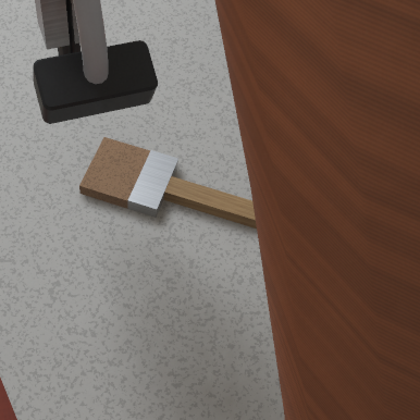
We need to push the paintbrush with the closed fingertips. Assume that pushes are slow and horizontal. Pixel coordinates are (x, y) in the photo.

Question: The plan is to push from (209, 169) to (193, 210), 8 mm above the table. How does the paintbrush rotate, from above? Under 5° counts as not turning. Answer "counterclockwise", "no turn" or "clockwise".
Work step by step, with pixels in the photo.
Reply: In the photo, it goes mostly down.
The center of mass is at (170, 188).
The push's line passes right of the center of mass.
Pushing down, right of the center of mass, turns it clockwise.
Answer: clockwise
